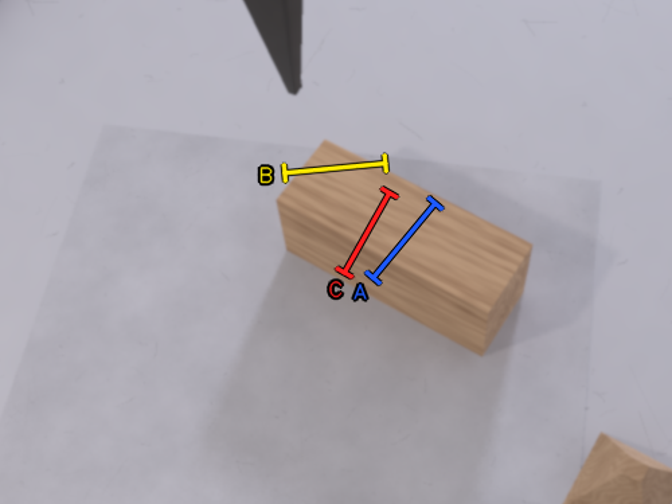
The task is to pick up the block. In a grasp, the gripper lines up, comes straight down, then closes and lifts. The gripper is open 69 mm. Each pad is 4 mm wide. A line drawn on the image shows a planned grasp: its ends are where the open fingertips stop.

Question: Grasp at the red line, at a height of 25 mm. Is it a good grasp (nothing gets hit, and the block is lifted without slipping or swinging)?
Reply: Yes
